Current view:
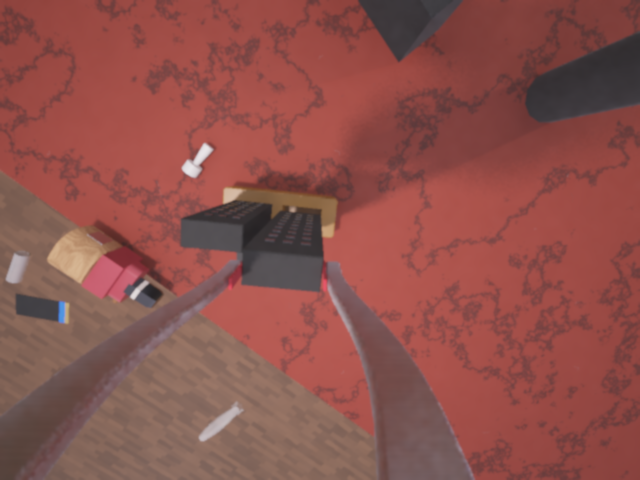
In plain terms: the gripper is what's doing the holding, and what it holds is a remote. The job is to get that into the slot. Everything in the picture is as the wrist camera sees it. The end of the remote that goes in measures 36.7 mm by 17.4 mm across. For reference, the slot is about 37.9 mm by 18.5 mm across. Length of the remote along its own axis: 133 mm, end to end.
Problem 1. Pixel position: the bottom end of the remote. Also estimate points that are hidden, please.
(299, 221)

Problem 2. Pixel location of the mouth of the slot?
(301, 216)

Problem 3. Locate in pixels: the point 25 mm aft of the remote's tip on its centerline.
(297, 227)

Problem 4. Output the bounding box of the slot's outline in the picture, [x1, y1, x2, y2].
[281, 205, 322, 228]

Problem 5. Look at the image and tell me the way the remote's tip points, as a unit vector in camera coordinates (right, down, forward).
[-0.02, -0.22, 0.98]

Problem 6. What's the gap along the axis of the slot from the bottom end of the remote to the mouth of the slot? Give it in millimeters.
Unclear from nearly end-on: about 0 to 28 mm. A look from the side would settle it.

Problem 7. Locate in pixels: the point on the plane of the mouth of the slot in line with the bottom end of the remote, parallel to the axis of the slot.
(300, 218)

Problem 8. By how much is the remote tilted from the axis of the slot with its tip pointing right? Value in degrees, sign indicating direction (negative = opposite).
0.1

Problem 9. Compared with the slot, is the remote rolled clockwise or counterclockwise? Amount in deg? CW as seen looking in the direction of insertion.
0.0°

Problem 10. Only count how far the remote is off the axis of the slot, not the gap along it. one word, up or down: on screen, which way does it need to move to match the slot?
up

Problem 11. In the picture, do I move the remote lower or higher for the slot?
Move it higher in the picture.

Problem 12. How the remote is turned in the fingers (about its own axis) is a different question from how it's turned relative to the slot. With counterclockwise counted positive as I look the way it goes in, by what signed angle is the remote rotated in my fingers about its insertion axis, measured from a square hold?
-4.8°
